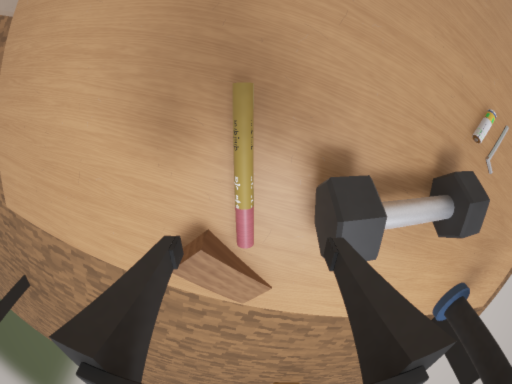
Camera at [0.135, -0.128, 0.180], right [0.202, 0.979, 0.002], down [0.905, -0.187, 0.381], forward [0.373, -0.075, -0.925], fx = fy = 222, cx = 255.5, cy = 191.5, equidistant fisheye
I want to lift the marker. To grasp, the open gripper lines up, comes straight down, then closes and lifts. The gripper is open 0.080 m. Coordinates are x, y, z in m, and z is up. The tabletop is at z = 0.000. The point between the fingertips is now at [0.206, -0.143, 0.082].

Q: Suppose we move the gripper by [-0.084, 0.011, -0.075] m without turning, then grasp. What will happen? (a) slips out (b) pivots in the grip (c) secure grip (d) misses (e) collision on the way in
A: c

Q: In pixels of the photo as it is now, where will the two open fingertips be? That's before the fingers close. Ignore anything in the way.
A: [193, 92] and [298, 92]

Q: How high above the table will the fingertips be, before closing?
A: 0.008 m

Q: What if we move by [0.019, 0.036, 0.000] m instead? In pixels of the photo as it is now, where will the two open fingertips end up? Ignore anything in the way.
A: [251, 262] and [378, 256]

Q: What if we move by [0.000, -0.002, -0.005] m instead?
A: [181, 239] and [319, 241]

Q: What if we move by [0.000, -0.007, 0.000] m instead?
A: [171, 246] and [313, 249]

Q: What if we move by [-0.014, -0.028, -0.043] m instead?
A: [158, 199] and [267, 201]

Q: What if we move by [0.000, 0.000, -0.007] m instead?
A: [185, 238] and [322, 240]

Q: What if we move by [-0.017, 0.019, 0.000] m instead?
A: [204, 213] and [357, 214]

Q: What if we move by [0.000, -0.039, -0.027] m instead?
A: [145, 228] and [256, 233]

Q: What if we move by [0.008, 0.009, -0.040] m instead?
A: [212, 220] and [322, 221]
